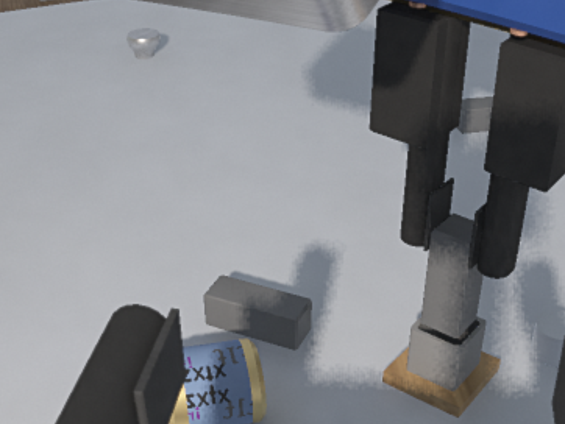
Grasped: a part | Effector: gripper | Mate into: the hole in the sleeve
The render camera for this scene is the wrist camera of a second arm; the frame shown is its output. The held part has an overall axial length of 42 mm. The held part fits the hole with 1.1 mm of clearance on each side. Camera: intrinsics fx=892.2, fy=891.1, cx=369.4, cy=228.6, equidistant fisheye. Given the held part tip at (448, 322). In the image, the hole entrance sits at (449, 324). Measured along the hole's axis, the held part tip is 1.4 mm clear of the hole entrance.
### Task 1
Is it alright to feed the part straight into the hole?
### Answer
Yes. It's lined up and straight, so slide it straight in.
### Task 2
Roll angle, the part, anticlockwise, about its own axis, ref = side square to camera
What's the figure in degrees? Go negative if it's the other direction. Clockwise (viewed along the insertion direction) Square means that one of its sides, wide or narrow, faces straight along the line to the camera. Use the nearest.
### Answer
-24.3
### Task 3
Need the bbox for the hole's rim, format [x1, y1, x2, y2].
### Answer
[416, 303, 481, 346]
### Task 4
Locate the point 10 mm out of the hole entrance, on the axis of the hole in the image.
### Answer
(452, 303)
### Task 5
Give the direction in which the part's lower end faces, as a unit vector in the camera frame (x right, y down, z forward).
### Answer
[-0.06, 0.84, 0.54]
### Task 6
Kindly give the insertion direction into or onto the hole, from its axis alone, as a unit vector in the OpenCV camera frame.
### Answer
[-0.06, 0.84, 0.54]
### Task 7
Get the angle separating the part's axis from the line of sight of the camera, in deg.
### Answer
51.9°
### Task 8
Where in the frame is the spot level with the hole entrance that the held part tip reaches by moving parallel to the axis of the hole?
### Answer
(447, 325)
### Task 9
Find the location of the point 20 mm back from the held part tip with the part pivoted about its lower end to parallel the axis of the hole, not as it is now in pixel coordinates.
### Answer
(454, 279)
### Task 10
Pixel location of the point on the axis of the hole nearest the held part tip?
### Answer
(449, 321)
